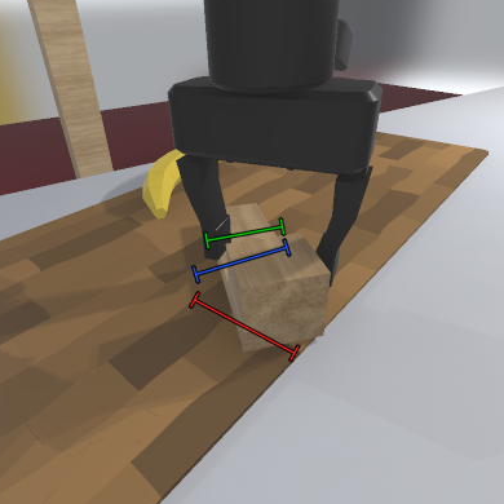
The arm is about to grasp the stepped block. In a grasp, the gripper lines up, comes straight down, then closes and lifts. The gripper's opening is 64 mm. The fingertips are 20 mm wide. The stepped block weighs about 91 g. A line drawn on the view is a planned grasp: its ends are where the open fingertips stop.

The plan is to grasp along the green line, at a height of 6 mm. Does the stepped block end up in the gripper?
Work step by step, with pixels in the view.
Open fingertips: (206, 240) and (282, 226)
Way in: clear.
The fingers overlap it by 8 mm from their tips.
Width at the pads: 48 mm
Once gripped, the pads press on it about 5° from head-on.
Weight: about 91 g
Center of mass: (258, 265), 57 mm horizontally from the middle of where it's gripped
The pads can hold that.
Answer: Yes.
